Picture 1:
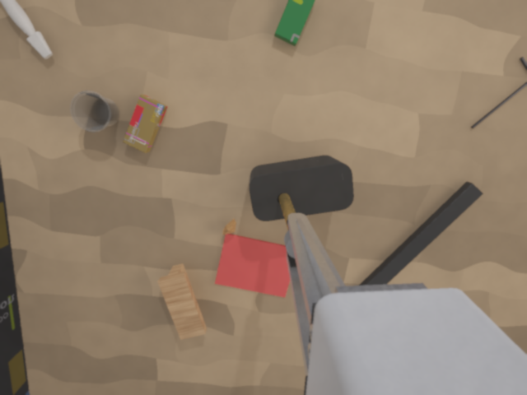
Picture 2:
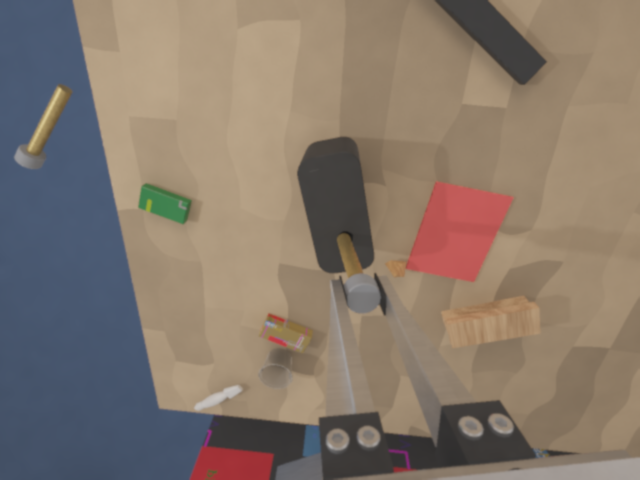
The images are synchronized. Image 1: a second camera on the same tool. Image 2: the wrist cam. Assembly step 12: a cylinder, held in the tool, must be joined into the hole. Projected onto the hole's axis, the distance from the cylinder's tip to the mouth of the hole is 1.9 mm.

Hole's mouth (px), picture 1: (283, 199)
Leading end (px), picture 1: (284, 198)
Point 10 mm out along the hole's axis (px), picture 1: (285, 202)
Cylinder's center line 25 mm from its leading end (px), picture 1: (288, 212)
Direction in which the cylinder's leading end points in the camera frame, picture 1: [-0.07, -0.39, 0.92]
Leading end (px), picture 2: (343, 239)
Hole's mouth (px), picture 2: (345, 238)
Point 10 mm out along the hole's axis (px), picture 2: (345, 245)
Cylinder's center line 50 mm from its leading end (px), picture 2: (356, 277)
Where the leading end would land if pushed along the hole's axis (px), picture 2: (343, 238)
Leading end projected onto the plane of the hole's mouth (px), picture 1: (283, 197)
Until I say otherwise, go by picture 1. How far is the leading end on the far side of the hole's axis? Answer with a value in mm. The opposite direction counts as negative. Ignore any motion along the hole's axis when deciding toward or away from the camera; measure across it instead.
-1.4
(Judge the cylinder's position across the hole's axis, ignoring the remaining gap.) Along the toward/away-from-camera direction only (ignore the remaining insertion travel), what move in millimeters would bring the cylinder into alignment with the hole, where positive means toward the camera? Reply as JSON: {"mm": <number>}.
{"mm": -1.4}
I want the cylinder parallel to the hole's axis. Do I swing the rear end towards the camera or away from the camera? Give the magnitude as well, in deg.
Towards, 8°
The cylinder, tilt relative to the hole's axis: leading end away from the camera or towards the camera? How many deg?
Towards, 8°
